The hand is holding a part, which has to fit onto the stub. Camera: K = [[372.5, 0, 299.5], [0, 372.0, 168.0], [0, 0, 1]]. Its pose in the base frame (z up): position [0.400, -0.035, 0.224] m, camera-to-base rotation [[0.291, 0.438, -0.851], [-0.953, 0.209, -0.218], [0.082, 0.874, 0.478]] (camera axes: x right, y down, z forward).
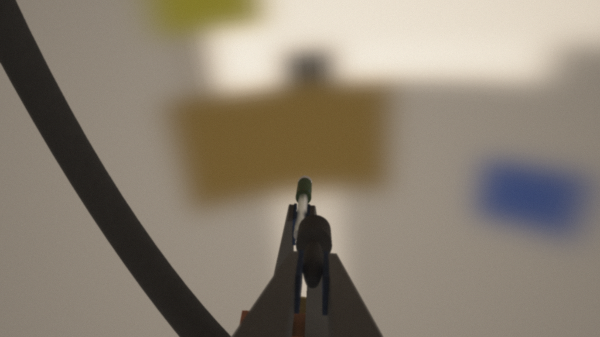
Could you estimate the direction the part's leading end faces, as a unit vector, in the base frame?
[-0.90, -0.30, 0.32]

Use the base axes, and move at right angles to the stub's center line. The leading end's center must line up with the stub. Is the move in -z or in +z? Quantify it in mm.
3 mm +z

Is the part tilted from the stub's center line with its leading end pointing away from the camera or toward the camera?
Away

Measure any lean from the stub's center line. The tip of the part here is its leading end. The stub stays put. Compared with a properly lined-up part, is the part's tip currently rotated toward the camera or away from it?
The tip is rotated 2° away from the camera.

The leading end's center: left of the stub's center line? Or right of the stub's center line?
Right

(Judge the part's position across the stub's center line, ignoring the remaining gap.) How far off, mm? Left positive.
-8 mm

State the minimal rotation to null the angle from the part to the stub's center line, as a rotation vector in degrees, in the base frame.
[1, -3, -1]

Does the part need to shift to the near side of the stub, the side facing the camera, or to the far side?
far

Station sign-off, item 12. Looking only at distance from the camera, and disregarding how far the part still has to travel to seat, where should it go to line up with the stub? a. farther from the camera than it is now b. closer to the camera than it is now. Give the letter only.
a

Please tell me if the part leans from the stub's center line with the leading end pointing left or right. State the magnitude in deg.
1° right

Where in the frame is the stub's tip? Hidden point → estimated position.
(299, 235)

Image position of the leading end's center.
(314, 230)

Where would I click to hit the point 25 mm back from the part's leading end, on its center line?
(313, 248)

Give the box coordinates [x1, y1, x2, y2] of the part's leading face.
[298, 214, 330, 245]

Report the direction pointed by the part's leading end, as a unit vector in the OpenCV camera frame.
[0.05, -0.17, 0.98]

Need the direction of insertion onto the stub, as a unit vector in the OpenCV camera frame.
[0.04, -0.22, 0.98]

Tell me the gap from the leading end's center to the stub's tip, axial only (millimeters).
1

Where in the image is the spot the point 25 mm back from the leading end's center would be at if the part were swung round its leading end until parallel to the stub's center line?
(314, 250)

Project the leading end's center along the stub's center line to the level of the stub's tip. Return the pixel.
(314, 229)
